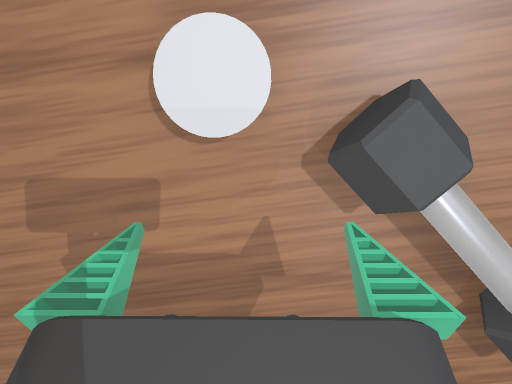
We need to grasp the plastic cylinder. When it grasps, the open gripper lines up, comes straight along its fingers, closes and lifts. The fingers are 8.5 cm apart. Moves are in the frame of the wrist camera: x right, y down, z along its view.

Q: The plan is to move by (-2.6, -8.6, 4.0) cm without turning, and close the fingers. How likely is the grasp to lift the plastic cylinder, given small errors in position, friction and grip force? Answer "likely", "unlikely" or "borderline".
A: borderline

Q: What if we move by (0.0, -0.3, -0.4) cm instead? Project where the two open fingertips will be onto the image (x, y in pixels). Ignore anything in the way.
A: (139, 219) and (347, 218)

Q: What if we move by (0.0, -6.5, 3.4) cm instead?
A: (165, 95) and (327, 93)

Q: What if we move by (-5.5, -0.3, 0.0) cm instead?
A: (12, 218) and (211, 217)

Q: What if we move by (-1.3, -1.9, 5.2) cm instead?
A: (151, 185) and (298, 184)
